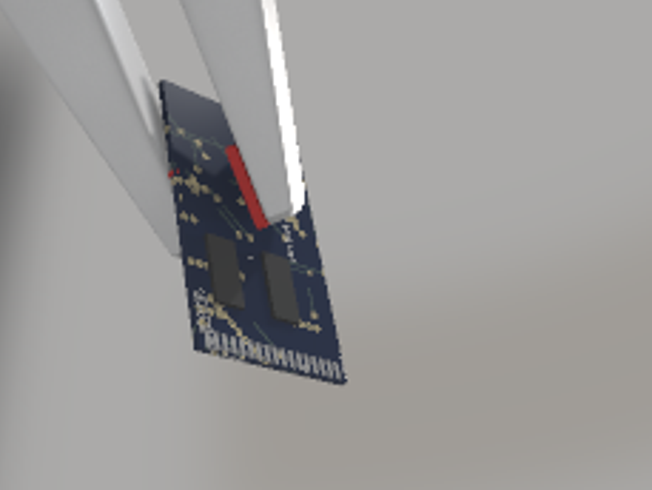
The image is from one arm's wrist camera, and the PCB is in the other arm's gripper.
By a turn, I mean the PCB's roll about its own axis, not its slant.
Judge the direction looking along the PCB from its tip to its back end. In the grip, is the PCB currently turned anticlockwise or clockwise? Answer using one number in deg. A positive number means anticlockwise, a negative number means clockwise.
28
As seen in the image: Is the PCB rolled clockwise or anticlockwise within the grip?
anticlockwise
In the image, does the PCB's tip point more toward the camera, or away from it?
toward
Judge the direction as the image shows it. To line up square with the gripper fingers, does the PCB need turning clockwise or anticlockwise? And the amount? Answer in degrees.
28° clockwise
